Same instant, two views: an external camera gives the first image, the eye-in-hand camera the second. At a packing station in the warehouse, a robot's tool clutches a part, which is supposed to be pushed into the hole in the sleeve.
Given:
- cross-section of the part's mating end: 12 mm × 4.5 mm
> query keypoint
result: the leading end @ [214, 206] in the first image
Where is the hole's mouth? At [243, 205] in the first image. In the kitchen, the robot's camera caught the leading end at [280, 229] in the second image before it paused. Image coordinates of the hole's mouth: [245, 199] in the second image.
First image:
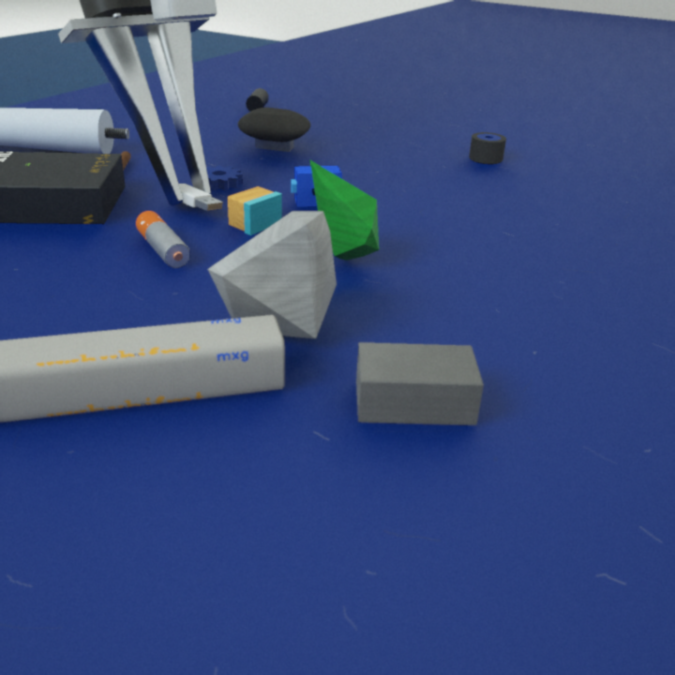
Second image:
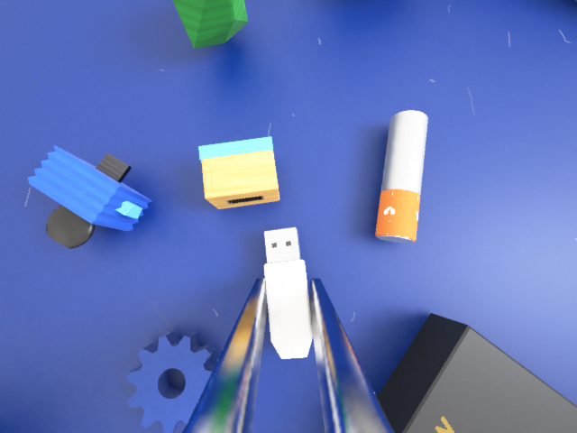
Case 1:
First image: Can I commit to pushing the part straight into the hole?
Not yet. Twist the part 9° clockwise, as seen from its back end. Move the part 6.8 mm up in the image and 9.5 mm away from the camera. Then push it straight in.
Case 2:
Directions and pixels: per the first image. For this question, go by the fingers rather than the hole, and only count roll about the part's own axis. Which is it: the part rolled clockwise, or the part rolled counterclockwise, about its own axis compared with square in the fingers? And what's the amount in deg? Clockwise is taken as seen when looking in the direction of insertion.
Counterclockwise, 9°
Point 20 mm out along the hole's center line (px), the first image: [221, 197]
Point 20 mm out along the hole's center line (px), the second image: [251, 252]
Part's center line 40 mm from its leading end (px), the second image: [293, 342]
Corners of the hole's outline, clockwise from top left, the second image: [227, 200], [261, 195], [262, 199], [230, 203]
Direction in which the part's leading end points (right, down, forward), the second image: [-0.11, -0.98, 0.18]
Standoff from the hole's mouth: 13.1 mm
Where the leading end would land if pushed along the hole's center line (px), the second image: [276, 196]
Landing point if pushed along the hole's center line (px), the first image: [229, 212]
